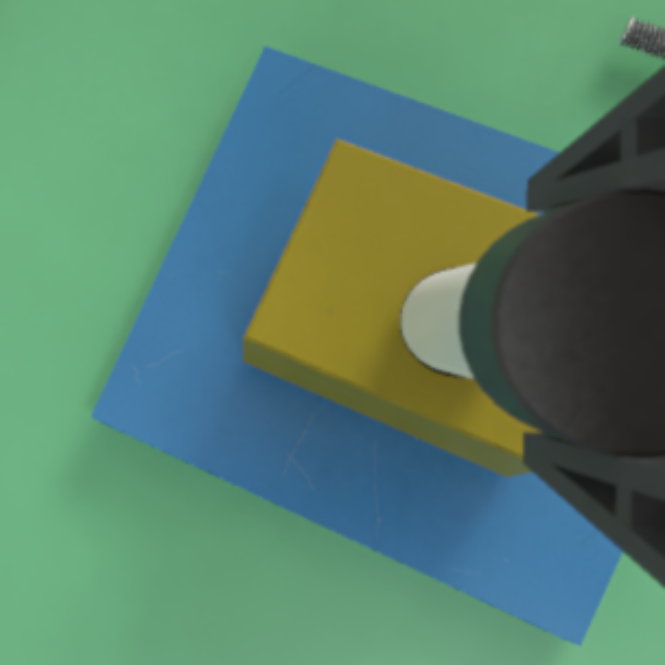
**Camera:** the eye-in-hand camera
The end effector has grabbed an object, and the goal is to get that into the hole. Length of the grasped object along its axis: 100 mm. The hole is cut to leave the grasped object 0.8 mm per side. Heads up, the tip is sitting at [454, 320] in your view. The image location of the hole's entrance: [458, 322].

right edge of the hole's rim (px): [518, 320]
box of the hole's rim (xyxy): [399, 268, 518, 377]
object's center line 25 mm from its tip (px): [482, 321]
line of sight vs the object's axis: 8.2 deg
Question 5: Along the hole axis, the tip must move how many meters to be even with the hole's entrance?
Hard to tell when looking along the axis: roughly 0.0000 to 0.0090 m. A side view would help.
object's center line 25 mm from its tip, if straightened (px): [483, 293]
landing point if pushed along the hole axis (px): [453, 322]
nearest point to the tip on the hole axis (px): [459, 321]
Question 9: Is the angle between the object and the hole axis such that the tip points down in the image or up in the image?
up
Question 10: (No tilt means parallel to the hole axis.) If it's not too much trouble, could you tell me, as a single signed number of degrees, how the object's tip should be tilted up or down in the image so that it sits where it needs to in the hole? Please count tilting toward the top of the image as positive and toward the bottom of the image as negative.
-8.9°
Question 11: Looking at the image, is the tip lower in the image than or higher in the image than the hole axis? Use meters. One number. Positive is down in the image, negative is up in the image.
0.0000
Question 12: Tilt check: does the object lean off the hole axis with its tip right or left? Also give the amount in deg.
right, 0.8 deg
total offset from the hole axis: 0.0008 m
